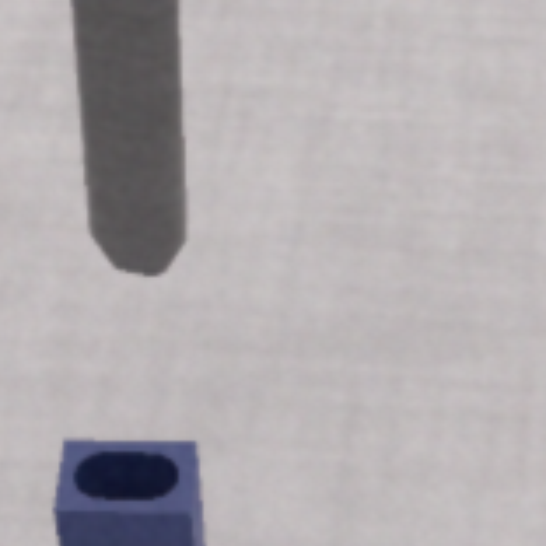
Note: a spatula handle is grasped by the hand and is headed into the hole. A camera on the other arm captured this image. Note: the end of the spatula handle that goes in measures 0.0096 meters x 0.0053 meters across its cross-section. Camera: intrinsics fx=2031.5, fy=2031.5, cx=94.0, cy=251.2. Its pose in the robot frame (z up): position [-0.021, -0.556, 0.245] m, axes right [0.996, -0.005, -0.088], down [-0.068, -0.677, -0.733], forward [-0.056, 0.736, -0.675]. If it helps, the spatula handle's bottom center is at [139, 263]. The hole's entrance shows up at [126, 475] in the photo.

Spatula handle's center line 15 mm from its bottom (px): [132, 140]
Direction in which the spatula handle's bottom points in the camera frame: [0.06, 0.75, 0.66]
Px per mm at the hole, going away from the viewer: 7.5
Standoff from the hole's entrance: 2.4 cm
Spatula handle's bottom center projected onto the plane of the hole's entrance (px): [156, 430]
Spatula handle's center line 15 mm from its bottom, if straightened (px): [127, 142]
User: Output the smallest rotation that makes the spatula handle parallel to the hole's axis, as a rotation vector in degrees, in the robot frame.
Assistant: [1, -2, 0]
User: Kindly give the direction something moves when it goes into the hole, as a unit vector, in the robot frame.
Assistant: [0.00, 0.00, -1.00]
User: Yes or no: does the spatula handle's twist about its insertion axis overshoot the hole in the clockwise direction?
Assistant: Yes
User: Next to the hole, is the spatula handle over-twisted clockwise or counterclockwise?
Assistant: clockwise
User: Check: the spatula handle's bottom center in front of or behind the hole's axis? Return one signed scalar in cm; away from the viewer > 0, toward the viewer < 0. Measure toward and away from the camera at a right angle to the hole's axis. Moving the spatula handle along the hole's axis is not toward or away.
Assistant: +0.6
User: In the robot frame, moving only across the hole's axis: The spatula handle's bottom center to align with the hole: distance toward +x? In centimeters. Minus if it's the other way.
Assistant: -0.3
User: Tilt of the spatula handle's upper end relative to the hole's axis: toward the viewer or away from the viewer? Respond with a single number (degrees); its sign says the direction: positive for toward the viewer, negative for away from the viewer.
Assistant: -1
